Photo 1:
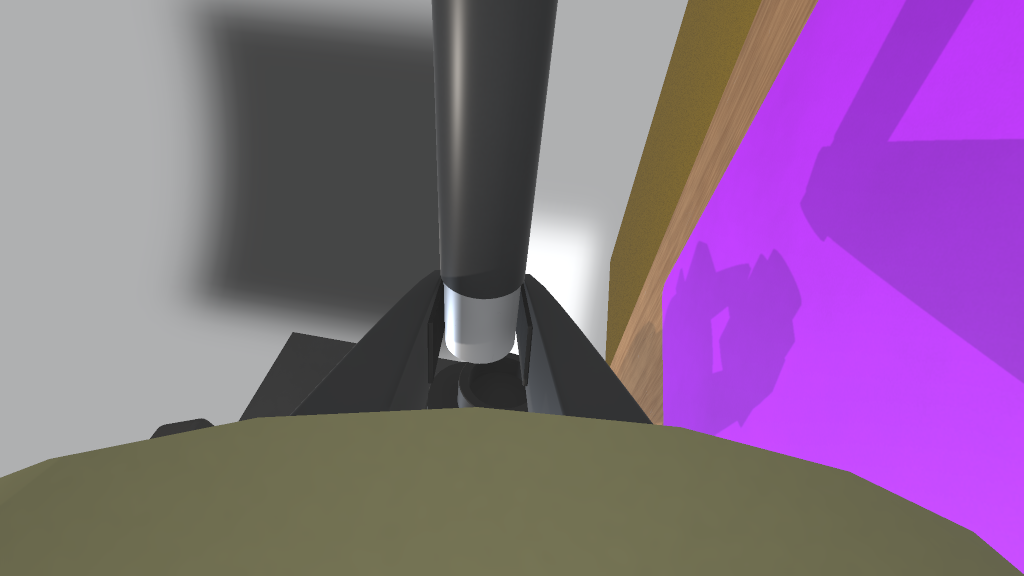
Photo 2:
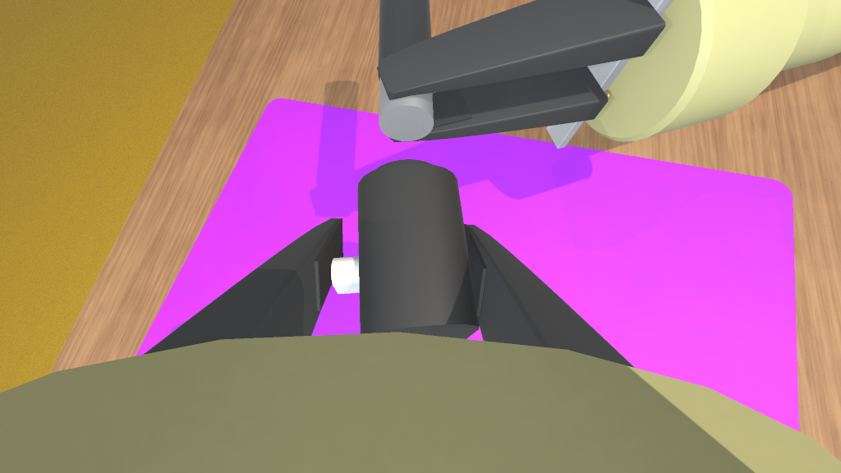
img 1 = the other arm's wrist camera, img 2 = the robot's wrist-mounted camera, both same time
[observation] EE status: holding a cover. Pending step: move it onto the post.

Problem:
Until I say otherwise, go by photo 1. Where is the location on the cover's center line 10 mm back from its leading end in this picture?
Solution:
(499, 400)
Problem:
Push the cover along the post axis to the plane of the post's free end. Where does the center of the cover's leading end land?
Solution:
(506, 337)
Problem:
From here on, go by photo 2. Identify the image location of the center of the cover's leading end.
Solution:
(405, 181)
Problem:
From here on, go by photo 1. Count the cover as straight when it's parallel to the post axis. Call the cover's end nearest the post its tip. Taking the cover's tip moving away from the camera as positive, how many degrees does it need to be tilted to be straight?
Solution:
-3°
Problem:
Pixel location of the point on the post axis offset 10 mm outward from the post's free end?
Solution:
(479, 359)
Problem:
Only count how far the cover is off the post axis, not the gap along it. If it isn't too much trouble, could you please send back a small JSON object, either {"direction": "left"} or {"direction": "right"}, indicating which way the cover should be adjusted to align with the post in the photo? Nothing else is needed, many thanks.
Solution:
{"direction": "left"}
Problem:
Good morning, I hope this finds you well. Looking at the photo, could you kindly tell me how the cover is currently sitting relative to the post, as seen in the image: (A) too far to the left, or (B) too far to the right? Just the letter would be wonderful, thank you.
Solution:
B
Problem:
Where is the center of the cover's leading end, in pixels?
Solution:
(502, 381)
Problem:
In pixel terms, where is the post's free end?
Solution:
(480, 337)
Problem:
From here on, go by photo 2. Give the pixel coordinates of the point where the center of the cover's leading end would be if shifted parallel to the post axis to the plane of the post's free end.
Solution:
(405, 137)
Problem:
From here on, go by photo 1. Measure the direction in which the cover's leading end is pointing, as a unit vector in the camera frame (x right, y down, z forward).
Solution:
[0.12, -0.82, -0.57]
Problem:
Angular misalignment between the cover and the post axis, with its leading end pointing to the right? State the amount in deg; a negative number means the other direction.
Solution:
2
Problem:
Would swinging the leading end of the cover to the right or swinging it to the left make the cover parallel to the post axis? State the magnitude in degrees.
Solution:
2° left
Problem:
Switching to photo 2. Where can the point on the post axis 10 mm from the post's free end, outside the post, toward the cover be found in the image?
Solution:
(406, 145)
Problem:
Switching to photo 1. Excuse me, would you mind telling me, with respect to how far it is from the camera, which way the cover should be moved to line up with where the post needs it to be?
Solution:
Nearer the camera
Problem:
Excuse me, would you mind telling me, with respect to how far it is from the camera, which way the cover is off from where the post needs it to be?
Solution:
Too far from the camera
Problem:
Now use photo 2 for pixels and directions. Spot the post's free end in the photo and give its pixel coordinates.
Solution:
(406, 124)
